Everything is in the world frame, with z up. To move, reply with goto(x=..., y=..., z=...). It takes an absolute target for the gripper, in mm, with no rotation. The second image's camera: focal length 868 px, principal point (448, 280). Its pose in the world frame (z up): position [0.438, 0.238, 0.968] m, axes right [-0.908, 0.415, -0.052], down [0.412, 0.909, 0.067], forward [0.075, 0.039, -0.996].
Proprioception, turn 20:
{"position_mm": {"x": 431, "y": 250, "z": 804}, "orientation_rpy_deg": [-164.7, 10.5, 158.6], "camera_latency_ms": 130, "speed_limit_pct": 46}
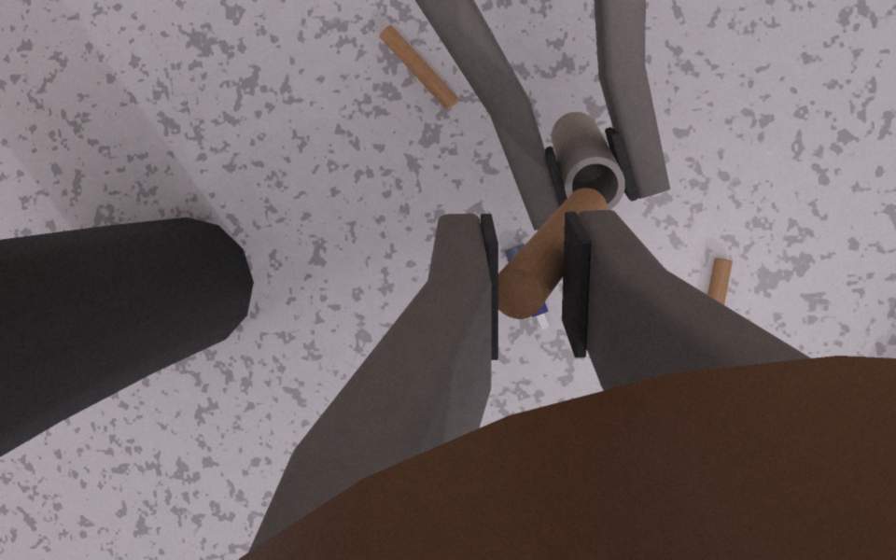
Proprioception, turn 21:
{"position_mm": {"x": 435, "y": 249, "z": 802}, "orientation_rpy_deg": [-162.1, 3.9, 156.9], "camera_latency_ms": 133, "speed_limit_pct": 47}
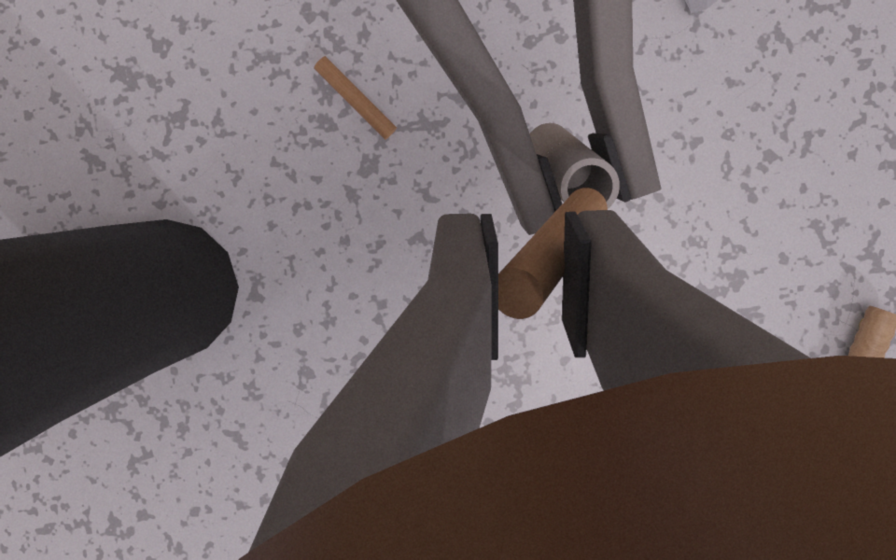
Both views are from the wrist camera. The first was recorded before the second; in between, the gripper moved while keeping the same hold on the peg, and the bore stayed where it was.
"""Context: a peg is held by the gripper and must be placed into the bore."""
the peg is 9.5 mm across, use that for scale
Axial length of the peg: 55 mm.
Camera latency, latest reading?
133 ms

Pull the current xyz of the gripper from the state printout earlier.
{"x": 435, "y": 249, "z": 802}

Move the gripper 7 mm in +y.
goto(x=435, y=256, z=802)

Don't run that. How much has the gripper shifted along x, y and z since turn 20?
{"x": 4, "y": -1, "z": -2}
